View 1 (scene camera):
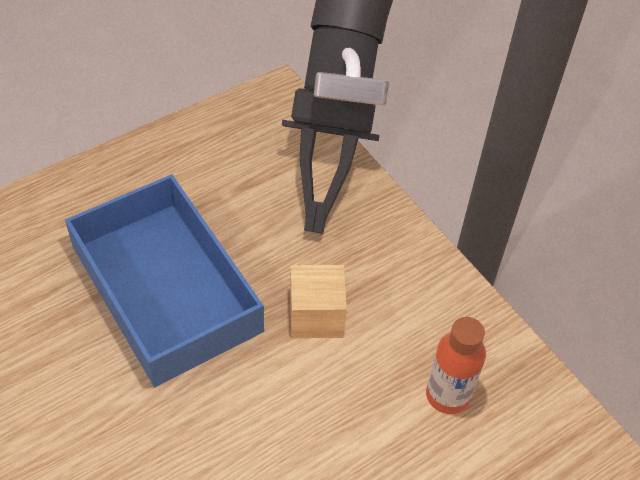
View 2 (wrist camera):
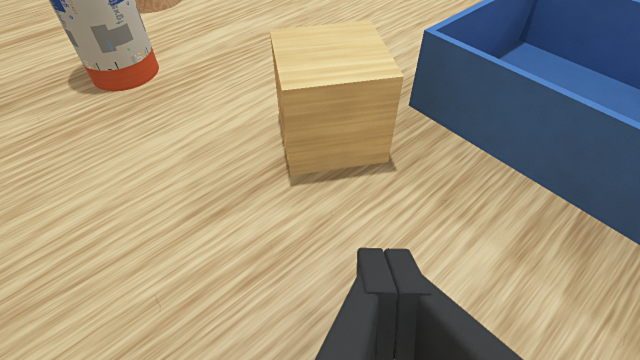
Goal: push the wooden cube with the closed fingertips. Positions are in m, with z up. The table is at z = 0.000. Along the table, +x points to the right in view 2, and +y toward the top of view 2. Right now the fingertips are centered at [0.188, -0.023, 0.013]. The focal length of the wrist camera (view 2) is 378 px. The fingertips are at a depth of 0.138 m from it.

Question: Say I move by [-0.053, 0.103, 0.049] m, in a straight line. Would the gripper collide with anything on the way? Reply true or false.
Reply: true
